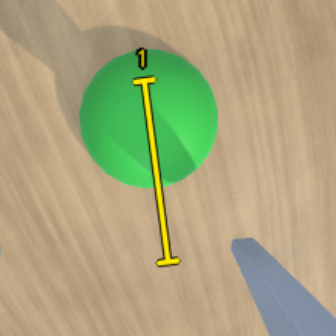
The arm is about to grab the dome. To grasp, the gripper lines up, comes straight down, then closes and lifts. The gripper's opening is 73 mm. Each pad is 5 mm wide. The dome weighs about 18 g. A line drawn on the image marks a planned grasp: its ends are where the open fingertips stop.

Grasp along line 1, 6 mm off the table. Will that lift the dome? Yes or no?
No
